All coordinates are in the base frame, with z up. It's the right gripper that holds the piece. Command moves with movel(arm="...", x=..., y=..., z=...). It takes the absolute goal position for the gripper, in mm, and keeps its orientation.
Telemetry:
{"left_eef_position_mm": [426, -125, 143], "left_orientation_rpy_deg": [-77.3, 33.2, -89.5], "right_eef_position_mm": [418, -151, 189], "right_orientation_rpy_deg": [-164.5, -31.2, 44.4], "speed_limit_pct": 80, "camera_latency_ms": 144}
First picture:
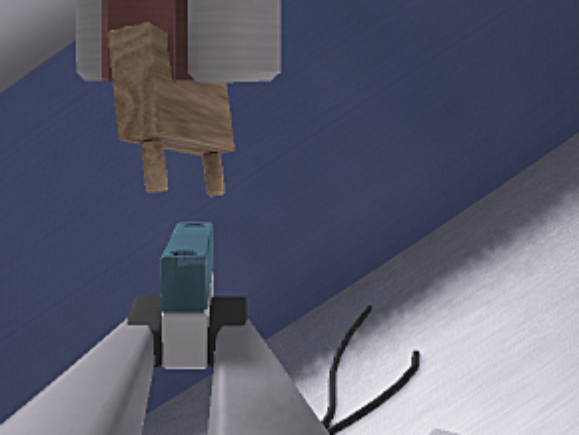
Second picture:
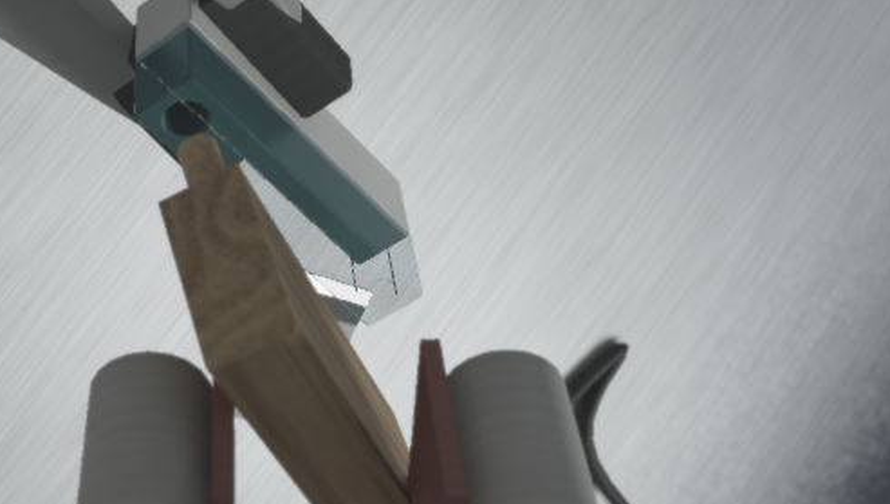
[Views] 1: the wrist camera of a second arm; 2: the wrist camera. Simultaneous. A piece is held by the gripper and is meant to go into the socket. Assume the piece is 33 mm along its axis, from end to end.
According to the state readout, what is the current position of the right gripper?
[418, -151, 189]
